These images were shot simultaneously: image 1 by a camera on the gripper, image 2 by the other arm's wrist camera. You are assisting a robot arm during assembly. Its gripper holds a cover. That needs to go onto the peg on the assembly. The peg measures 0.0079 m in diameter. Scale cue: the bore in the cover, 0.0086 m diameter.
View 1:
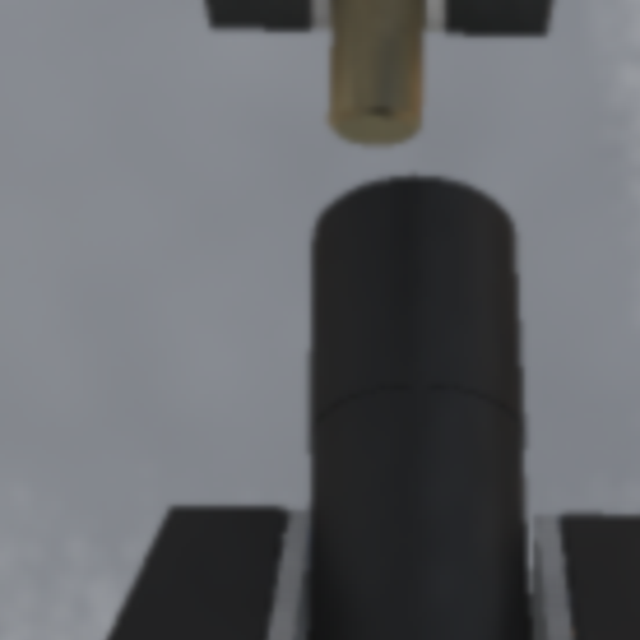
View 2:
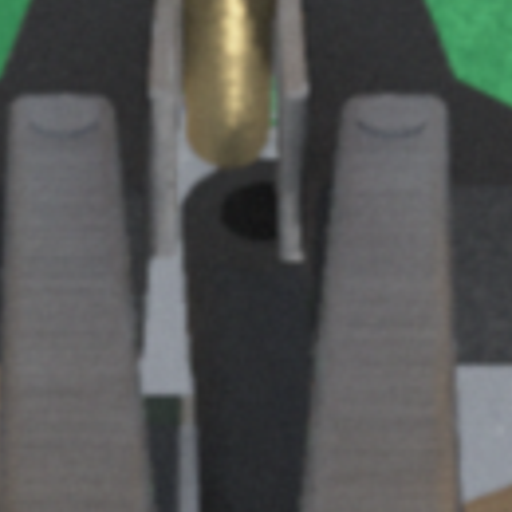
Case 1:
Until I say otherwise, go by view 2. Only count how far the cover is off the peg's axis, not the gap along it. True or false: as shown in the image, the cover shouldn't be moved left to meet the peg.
False
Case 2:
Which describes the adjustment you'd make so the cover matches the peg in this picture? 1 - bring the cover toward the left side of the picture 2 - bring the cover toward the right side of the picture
1
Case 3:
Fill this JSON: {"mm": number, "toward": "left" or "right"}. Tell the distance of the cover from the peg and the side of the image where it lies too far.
{"mm": 4, "toward": "right"}
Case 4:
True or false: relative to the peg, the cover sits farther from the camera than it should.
False
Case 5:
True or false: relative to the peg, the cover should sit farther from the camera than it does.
True
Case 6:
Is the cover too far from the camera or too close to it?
Too close to the camera, by 2 mm.
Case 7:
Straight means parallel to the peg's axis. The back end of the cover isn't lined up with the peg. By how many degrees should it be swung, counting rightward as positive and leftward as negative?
-2.4°
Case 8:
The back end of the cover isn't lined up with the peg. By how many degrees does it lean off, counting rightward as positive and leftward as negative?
+2.4°
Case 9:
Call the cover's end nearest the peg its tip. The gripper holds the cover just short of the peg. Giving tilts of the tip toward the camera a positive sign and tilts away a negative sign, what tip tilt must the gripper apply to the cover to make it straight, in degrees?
+19.2°
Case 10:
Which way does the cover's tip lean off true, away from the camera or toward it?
Away
